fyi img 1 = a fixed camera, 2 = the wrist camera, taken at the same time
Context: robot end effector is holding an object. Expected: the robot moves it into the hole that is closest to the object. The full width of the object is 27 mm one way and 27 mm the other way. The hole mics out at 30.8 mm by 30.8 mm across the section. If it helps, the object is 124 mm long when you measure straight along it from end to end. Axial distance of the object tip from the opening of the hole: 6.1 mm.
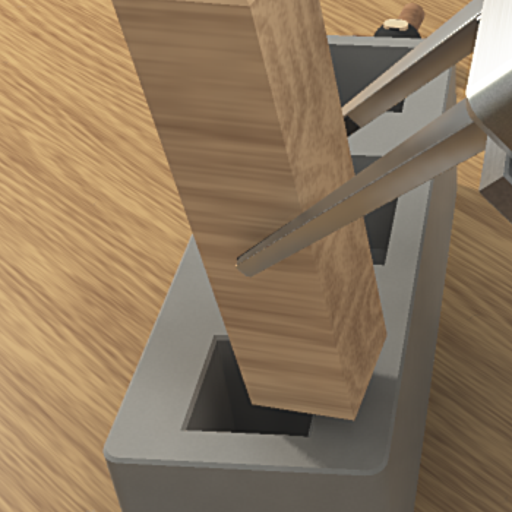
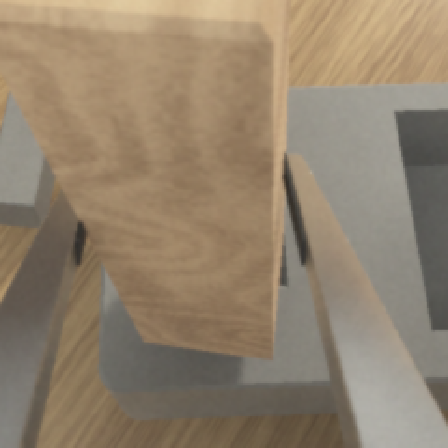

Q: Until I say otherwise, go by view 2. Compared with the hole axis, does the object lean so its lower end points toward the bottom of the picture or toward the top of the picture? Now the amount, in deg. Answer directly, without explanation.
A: Down, 4 degrees
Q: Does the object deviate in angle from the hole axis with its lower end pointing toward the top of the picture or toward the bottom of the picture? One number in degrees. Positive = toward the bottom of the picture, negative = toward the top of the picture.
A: 4
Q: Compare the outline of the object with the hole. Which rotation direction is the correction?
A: Counterclockwise
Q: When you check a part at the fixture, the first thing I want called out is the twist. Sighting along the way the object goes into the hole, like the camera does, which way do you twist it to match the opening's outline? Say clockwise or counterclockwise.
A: counterclockwise
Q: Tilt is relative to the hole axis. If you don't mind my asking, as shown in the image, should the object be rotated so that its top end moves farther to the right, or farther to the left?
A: Its top end should move 5° farther to the right.
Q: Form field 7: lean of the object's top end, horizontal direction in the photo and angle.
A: Left, 5°
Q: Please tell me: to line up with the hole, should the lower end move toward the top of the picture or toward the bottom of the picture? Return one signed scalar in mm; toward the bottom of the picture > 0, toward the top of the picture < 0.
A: -16.8
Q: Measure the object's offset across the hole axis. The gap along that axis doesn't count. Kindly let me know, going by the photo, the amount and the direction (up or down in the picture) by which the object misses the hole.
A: Down, 16.8 mm
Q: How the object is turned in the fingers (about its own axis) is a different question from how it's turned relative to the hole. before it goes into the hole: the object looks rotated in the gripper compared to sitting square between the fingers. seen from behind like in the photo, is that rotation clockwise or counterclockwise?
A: clockwise
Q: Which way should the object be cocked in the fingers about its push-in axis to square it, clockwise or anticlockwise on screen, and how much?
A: anticlockwise, 8°
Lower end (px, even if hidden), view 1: (322, 371)
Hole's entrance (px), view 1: (260, 383)
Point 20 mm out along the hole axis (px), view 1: (250, 329)
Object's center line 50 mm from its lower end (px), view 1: (285, 235)
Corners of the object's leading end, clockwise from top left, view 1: (294, 328), (382, 340), (352, 418), (259, 403)
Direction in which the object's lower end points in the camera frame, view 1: [0.06, 0.75, 0.66]
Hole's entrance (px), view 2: (213, 218)
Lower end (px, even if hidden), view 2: (216, 287)
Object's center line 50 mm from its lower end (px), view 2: (199, 200)
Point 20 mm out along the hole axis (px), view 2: (215, 191)
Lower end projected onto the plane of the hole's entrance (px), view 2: (215, 293)
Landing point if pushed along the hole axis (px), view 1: (324, 387)
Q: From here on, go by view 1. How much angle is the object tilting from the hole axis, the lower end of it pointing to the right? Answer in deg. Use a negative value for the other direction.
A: 5
